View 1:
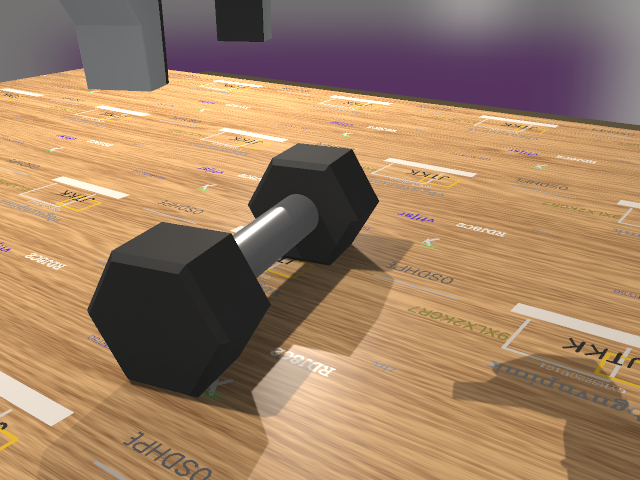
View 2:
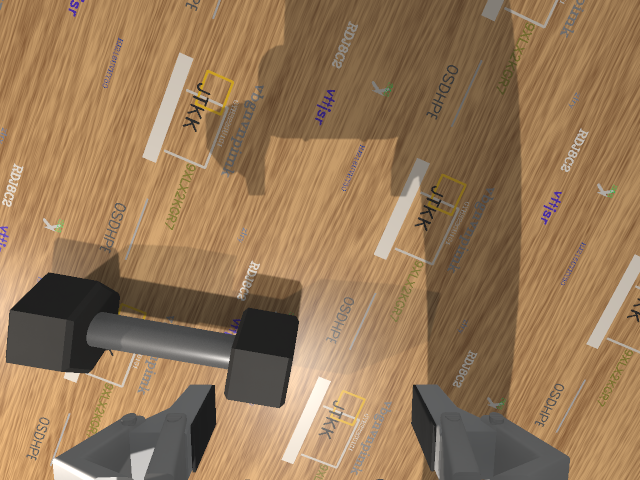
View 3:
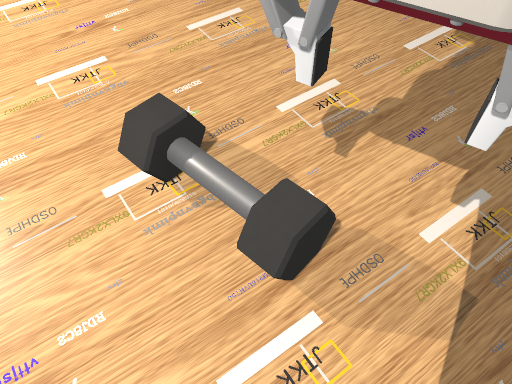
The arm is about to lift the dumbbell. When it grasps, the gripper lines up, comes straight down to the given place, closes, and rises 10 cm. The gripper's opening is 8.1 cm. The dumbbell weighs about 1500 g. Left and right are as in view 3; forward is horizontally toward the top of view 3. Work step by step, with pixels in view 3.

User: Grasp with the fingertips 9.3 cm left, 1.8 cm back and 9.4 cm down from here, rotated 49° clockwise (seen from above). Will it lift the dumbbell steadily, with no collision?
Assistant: Open fingertips: (215, 185) and (229, 286)
Their height above the table: 4.6 cm
Way in: clear.
Between the pads: nothing. They close 0.7 cm to the side of it.
Answer: No
